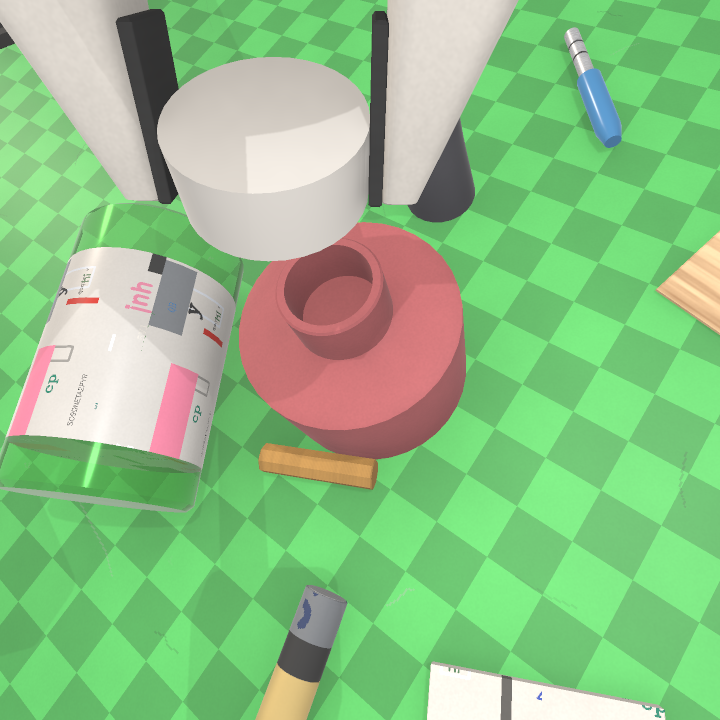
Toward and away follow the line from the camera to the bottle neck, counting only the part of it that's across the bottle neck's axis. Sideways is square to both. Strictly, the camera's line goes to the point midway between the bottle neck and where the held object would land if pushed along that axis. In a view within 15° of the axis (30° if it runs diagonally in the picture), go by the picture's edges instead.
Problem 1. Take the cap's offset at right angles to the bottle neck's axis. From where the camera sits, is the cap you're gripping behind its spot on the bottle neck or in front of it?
In front
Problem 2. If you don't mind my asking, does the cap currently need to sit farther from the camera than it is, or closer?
farther
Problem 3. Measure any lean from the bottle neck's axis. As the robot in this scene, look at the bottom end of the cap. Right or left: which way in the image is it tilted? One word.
left
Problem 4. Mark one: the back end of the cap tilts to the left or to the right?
right
